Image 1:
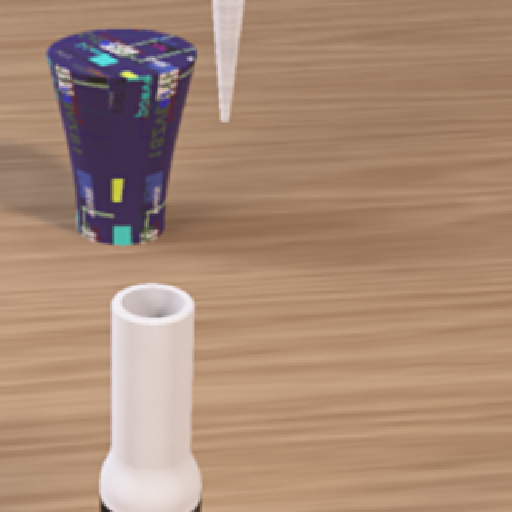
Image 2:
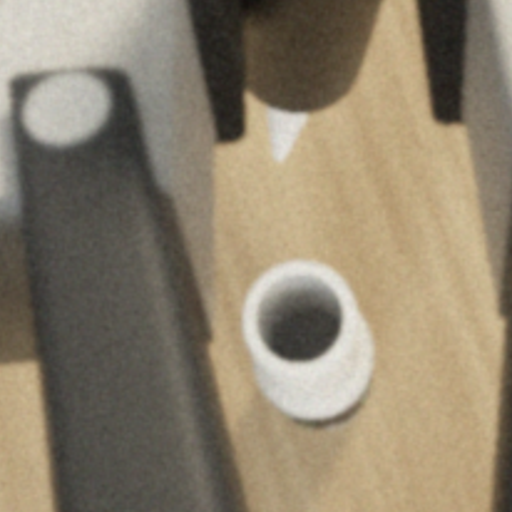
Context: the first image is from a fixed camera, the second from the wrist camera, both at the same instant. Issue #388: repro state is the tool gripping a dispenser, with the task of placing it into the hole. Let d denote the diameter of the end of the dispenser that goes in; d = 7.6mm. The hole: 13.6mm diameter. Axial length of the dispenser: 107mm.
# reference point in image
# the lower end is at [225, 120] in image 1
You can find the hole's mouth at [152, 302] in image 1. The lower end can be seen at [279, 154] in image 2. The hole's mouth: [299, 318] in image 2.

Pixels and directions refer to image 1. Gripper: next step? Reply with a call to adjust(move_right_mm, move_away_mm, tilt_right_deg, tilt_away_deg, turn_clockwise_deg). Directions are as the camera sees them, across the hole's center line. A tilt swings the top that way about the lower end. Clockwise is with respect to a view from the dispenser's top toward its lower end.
adjust(-13.8, 1.5, 0, 7, 0)
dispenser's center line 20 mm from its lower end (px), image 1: [227, 28]
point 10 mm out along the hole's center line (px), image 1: [153, 260]
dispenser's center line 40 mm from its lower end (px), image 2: [300, 37]
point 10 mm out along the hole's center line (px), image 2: [295, 308]
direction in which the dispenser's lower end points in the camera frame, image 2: [-0.09, 0.41, 0.91]
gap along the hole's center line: 42 mm
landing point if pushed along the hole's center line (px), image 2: [298, 227]
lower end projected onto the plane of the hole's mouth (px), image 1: [218, 308]
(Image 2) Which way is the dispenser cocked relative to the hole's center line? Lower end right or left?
left
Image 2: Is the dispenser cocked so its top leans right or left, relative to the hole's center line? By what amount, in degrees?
right, 6.9°
